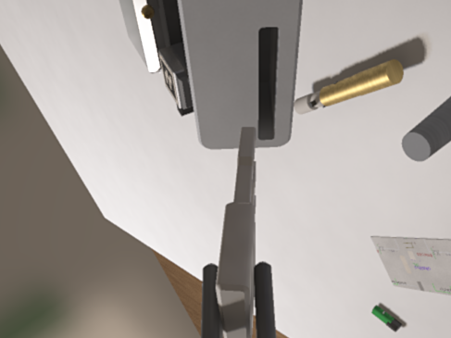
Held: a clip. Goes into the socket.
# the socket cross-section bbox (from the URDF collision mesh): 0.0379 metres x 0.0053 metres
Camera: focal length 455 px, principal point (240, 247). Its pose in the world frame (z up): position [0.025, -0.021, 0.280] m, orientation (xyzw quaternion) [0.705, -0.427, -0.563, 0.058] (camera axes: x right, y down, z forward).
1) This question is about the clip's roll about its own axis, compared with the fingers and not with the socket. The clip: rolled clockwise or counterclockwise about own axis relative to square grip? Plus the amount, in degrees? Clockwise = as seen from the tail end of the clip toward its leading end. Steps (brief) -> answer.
Across its leading end, its midline runs from (242, 167) to (256, 168)
Square in the fingers, that would run from (242, 167) to (256, 168)
So it's rolled about 0°
Answer: 0 degrees
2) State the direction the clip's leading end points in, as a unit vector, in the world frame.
[0.01, 0.69, -0.72]
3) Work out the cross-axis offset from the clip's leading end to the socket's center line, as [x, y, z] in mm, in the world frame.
[19.2, -3.4, -3.9]
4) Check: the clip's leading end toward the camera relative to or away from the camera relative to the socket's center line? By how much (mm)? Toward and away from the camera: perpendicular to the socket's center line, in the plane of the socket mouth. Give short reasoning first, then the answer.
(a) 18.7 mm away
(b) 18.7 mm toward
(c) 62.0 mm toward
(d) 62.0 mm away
Leading end at (249, 167), socket at (267, 90)
Gap along the axis ≈ 11.4 mm
Pushed straight in, it lands at (248, 140)
Its miss has a component of 48.5 px away from the camera
Scale that way ≈ 2.59 px/mm
Offset = 48.5 / 2.59 = 18.7 mm
Answer: a
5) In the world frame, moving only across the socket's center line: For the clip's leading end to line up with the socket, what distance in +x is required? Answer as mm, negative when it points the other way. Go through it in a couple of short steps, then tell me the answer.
Move right ≈ 6.7 mm, along [0.08, -0.65, -0.76]
Move away from the camera ≈ -18.7 mm, along [-1.00, -0.05, -0.06]
x: 6.7 × 0.08 + -18.7 × -1.0 = 19.2 mm
Answer: 19.2
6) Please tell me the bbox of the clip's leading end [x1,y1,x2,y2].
[241, 126, 256, 201]
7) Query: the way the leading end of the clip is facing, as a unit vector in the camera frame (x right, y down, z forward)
[0.08, -0.85, 0.53]
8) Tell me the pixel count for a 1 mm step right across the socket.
3.6
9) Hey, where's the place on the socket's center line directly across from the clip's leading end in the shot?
(269, 118)
